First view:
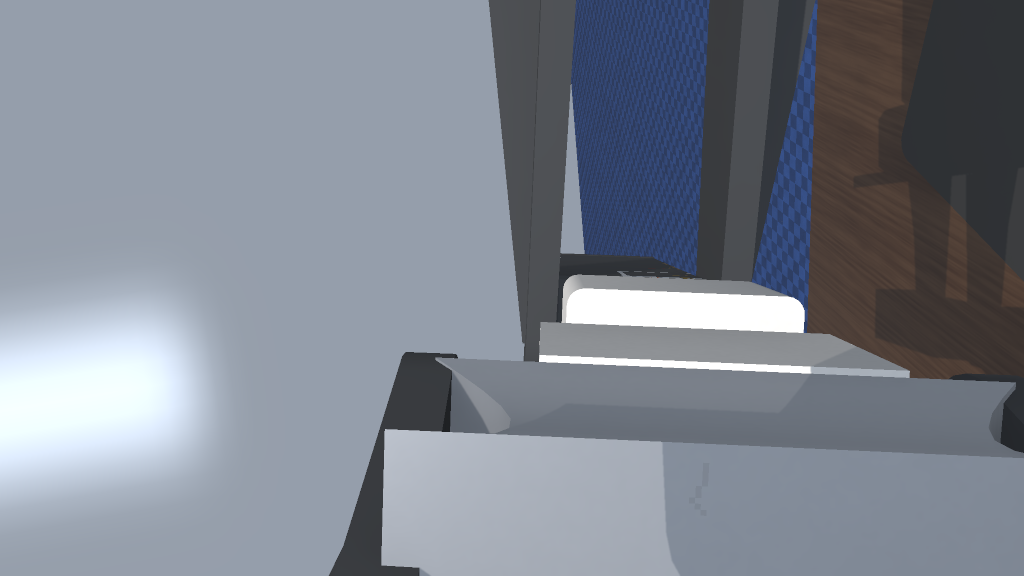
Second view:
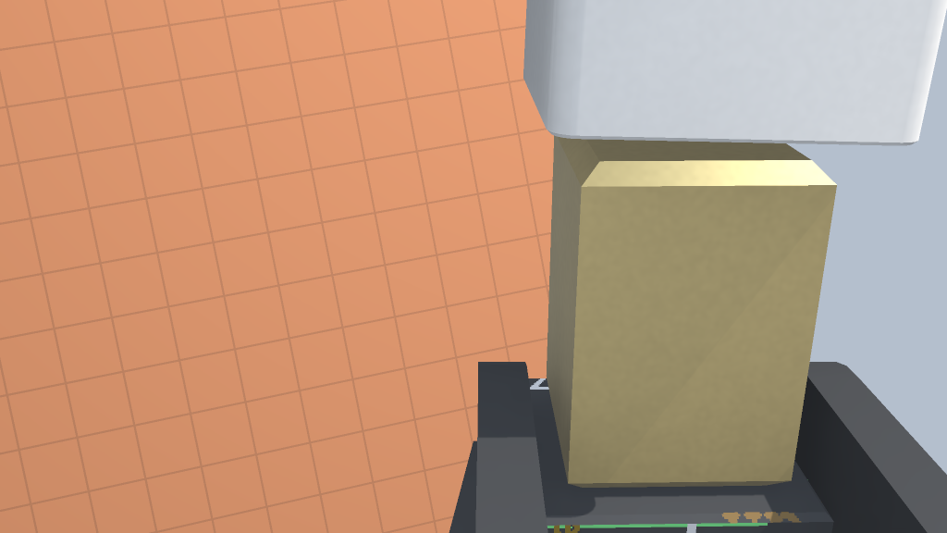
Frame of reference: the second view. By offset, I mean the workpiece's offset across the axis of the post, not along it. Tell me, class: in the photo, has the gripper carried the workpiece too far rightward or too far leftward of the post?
It has carried it too far rightward.
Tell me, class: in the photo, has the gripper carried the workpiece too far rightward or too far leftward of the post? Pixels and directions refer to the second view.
It has carried it too far rightward.
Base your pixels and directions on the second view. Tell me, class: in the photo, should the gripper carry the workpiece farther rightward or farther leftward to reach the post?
It should carry it farther leftward.
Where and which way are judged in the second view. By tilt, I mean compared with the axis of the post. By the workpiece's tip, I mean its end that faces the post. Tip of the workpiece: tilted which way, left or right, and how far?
2° to the left
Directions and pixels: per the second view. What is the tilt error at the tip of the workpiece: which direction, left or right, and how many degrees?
Left, 2°
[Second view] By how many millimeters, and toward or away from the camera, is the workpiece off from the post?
2.4 mm toward the camera.
